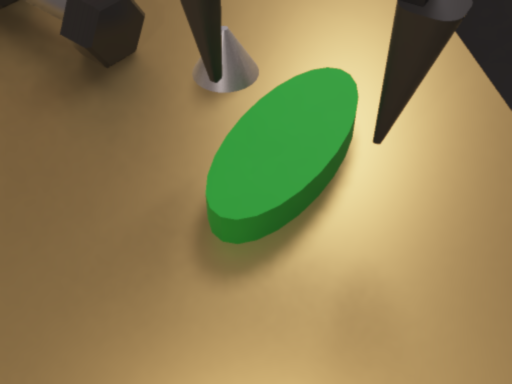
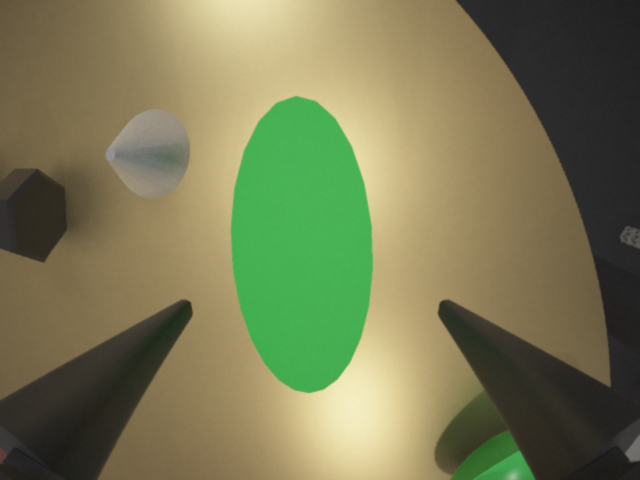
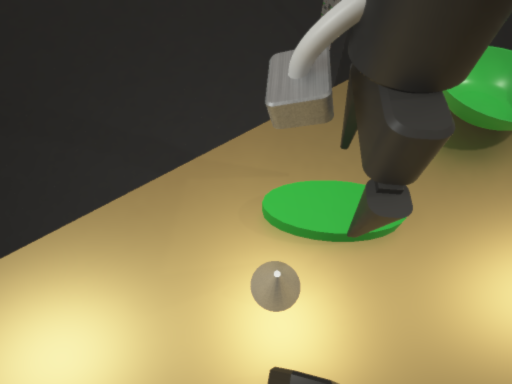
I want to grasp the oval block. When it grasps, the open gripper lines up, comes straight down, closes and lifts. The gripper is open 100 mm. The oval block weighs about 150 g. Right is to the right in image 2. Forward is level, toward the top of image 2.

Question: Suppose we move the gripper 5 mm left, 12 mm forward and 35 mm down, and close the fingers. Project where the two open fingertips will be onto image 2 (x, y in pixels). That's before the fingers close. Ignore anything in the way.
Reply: [204, 253] and [405, 253]

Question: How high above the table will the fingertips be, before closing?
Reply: 13 mm

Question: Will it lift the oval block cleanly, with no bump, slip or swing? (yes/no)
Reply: yes

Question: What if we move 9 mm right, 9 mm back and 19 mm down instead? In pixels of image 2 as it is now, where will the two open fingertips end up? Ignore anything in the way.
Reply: [226, 307] and [438, 305]

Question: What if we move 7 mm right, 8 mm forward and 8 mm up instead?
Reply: [198, 300] and [465, 298]
